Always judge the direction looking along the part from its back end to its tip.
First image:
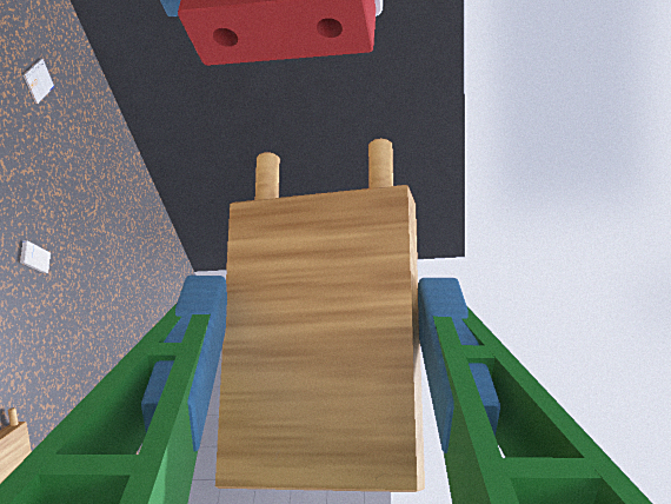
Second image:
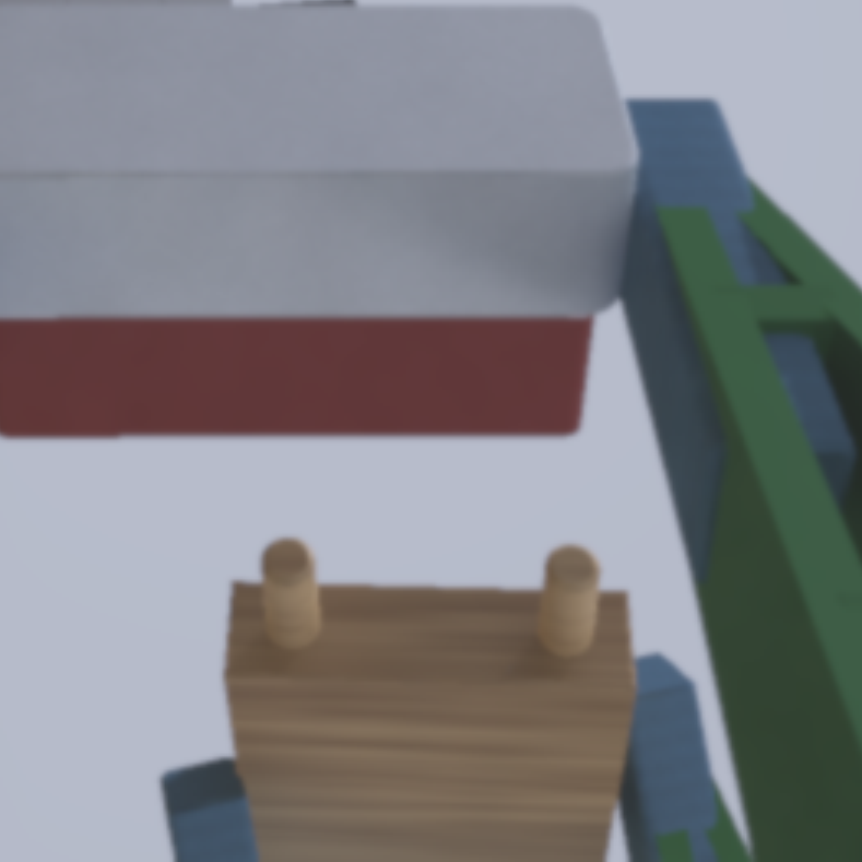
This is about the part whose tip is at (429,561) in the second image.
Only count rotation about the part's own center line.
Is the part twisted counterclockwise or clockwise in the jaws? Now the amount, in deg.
counterclockwise, 16°
